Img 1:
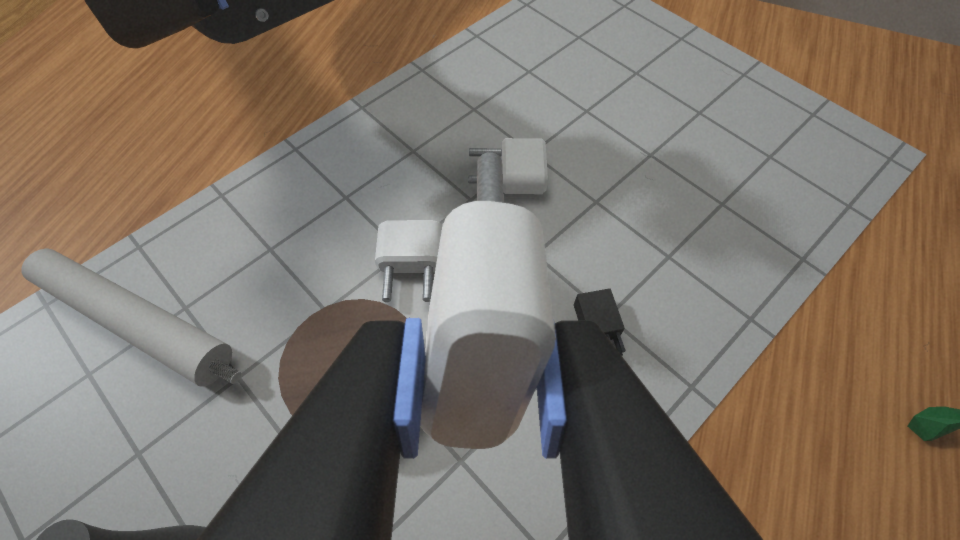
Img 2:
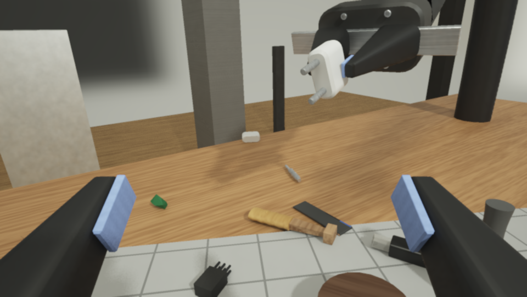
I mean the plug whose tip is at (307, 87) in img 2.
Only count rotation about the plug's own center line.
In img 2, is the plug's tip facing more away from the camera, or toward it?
Toward
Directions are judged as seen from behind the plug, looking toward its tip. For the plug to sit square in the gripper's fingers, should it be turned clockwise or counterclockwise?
Counterclockwise
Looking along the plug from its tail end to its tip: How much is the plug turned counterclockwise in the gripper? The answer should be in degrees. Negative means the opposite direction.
-10
